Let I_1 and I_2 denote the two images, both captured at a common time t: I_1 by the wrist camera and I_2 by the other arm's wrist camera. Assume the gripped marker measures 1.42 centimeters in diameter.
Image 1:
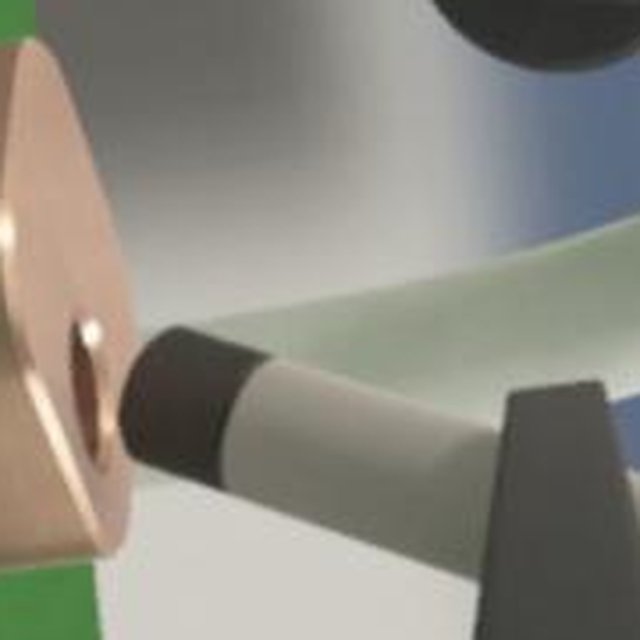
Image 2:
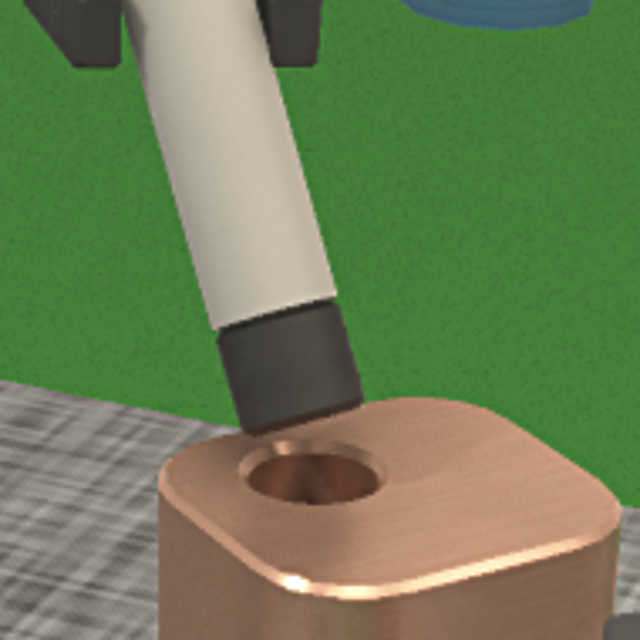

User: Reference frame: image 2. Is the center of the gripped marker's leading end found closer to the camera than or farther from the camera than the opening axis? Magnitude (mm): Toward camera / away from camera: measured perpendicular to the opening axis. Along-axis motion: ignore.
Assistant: closer, 0.1 mm

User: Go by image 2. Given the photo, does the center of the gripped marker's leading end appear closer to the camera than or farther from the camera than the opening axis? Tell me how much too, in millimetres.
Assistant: closer, 0.1 mm

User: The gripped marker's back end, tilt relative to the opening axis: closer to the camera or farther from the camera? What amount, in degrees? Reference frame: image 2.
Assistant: farther, 25 degrees

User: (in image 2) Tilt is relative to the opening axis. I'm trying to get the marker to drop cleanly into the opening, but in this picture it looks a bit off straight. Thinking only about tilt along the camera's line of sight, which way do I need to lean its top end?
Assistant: Toward the camera

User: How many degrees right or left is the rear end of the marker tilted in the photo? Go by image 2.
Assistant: 17° left.

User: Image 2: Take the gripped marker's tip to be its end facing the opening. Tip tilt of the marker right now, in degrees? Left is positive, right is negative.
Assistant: -17°
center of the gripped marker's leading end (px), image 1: (153, 392)
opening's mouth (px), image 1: (92, 390)
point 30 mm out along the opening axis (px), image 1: (395, 349)
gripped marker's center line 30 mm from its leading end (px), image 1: (423, 484)
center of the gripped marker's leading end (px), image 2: (306, 422)
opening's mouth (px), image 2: (314, 471)
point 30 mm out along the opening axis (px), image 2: (321, 215)
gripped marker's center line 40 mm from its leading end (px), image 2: (205, 66)
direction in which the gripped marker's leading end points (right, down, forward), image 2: [0.27, 0.96, 0.09]
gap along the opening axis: 5.9 mm
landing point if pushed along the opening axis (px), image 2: (304, 471)
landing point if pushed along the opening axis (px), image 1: (94, 399)

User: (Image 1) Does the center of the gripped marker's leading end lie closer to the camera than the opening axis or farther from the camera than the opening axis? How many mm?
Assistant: farther, 0.3 mm

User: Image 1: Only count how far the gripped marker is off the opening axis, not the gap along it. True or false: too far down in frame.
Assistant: True

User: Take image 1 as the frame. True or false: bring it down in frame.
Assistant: False
